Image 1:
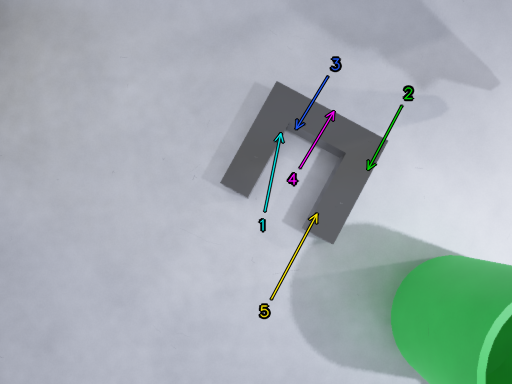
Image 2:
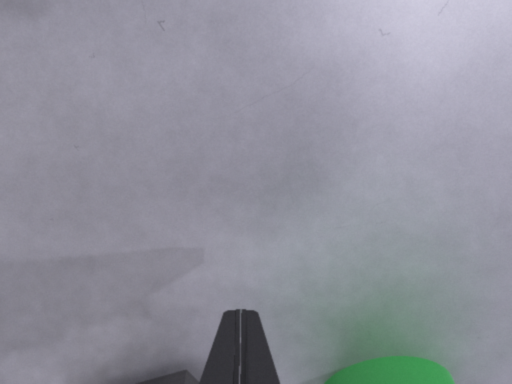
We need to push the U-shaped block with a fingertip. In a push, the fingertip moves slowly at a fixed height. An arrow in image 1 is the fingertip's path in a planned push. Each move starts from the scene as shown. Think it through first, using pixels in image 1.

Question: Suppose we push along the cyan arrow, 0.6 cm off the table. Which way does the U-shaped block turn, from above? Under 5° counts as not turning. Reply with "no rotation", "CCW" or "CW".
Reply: Center of mass: (306, 155)
Path: (264, 211) to (280, 133)
Looking along the push, its line passes 1.9 cm left of the center of mass.
Pushing on the left turns it clockwise.
Answer: CW

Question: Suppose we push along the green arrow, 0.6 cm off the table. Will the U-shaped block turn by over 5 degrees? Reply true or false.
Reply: Center of mass: (306, 155)
Path: (401, 106) to (368, 169)
Looking along the push, its line passes 4.0 cm left of the center of mass.
Pushing on the left turns it clockwise.
Answer: true
